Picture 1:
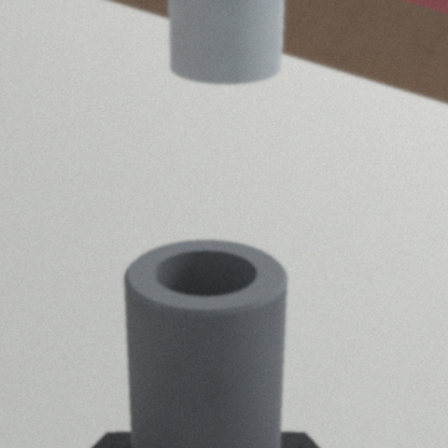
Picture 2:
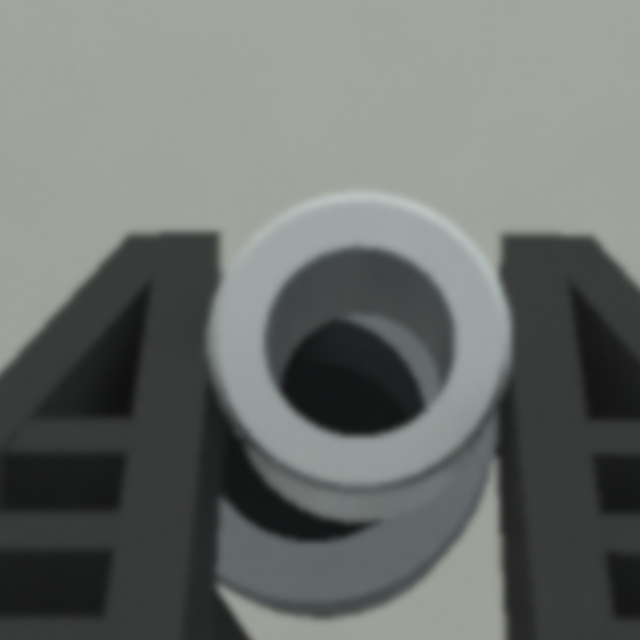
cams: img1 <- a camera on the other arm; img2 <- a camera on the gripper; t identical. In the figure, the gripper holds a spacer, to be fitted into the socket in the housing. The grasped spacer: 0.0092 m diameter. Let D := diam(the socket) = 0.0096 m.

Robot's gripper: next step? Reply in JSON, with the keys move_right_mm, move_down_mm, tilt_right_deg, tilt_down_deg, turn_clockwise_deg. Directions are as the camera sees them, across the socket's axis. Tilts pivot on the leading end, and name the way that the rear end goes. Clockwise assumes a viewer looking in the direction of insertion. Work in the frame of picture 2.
{"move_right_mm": -1.9, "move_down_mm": 0.1, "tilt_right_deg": 0, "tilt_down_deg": 0, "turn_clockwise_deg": 0}
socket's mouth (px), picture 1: [205, 272]
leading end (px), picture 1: [225, 67]
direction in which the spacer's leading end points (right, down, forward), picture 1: [0.00, 0.82, 0.57]
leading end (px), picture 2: [359, 394]
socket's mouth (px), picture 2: [313, 428]
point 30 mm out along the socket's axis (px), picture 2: [302, 375]
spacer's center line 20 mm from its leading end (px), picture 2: [360, 351]
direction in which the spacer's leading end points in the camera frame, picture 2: [0.01, 0.07, 1.00]
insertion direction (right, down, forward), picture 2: [0.01, 0.07, 1.00]
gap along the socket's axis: 19.3 mm
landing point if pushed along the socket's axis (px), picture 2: [359, 426]
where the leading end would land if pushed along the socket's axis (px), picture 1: [223, 277]
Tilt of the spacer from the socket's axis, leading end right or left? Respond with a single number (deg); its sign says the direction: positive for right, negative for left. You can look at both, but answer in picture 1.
0
